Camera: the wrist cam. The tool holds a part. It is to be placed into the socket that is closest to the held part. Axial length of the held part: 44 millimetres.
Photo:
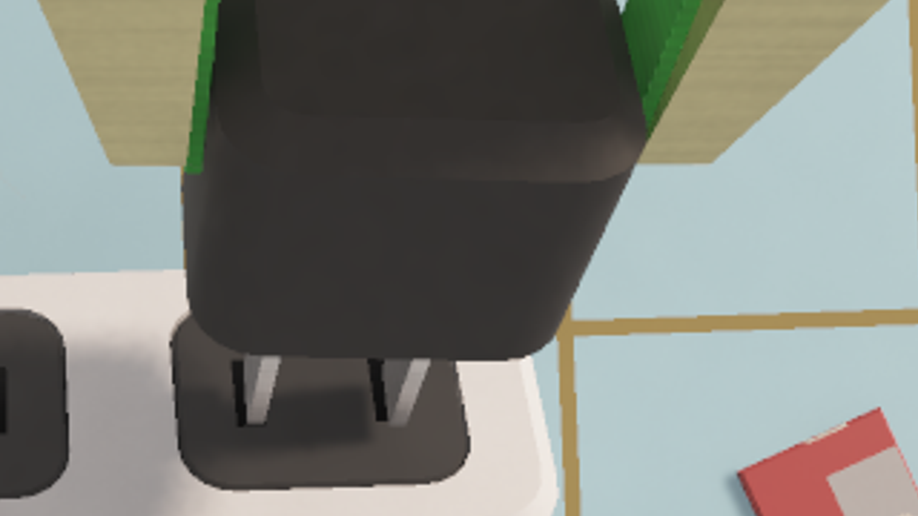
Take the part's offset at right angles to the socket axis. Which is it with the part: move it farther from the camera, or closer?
Move it farther from the camera, 2 mm.

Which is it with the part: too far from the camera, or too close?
Too close to the camera, 2 mm.

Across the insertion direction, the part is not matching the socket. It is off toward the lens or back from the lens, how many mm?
Toward the lens, 2 mm.

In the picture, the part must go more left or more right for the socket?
More left

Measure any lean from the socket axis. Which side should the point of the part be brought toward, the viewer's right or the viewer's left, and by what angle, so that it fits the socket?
The viewer's right, 3°

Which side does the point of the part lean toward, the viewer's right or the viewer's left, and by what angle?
The viewer's left, 3°
